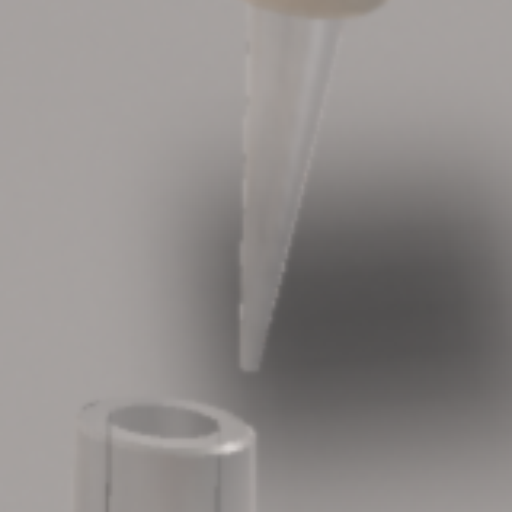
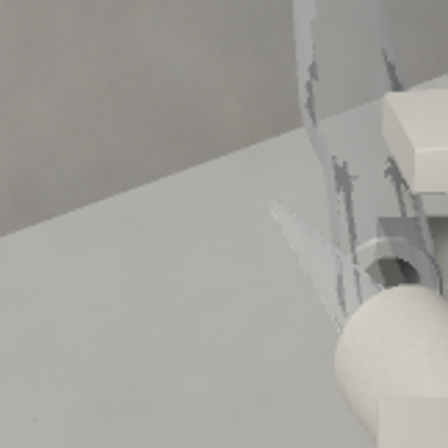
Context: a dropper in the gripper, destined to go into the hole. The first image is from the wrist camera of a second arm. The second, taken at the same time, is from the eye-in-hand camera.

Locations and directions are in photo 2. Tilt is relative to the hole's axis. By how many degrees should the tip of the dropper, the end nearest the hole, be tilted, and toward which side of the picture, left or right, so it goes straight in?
20° to the right
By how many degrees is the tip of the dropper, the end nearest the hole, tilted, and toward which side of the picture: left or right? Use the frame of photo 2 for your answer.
20° to the left
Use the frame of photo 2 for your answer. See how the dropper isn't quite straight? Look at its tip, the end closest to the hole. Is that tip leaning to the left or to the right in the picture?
Left
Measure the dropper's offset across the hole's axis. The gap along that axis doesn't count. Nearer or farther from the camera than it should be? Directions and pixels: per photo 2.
nearer
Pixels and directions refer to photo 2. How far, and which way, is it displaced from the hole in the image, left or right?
13.4 mm left
